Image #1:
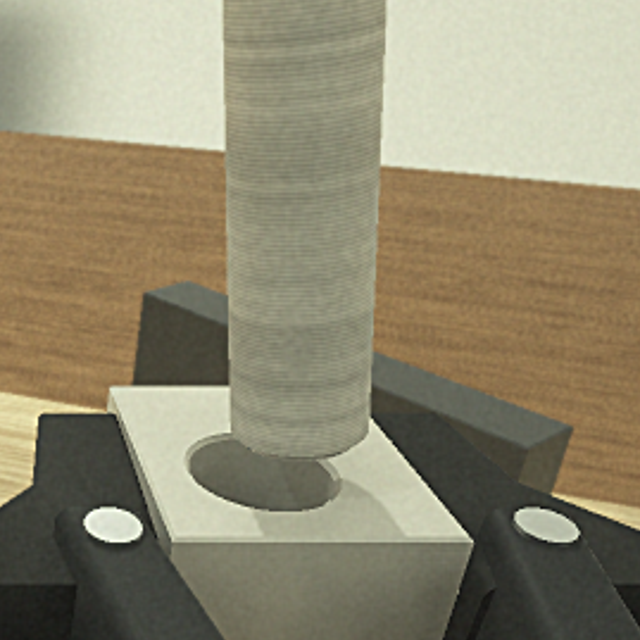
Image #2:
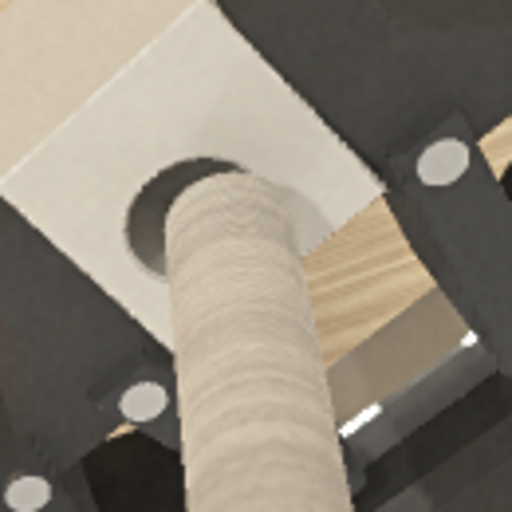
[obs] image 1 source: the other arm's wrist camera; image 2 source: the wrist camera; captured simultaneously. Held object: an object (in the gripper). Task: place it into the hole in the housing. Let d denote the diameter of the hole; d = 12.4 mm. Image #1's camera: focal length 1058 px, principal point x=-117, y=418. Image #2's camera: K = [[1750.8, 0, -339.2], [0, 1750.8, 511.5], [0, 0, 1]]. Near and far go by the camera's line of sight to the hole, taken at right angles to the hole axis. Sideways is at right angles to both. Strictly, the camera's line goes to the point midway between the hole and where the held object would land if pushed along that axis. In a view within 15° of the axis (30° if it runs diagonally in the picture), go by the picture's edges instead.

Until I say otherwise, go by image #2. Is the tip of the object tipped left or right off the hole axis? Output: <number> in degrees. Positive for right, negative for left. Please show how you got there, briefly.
Tip at x=227, y=222
30 mm back along its center line: x=254, y=413
If it were straight, that would be at x=322, y=395
The difference has a component of 68.4 px left
At about 13.72 px/mm, that's 68.4 / 13.72 = 5.0 mm
Its tail end leans asin(5.0 / 30) = 10° that way, so its tip points right
=> 10
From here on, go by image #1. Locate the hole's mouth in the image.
x=261, y=469
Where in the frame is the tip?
x=297, y=436
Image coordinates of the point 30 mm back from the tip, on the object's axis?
x=301, y=79
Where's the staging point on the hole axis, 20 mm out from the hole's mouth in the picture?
x=305, y=255
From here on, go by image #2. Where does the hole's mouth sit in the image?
x=195, y=222
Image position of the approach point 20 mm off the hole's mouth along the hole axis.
x=250, y=327
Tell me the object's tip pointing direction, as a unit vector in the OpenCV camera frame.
[0.18, -0.62, 0.76]
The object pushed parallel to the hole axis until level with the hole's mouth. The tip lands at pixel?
x=218, y=205
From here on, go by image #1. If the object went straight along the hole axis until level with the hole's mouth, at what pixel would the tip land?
x=290, y=470
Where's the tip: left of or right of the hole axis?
right
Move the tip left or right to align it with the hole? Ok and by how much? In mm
left, 2.4 mm
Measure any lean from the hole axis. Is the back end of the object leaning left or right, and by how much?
Left, 10°
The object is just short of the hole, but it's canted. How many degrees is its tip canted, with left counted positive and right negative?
-10°
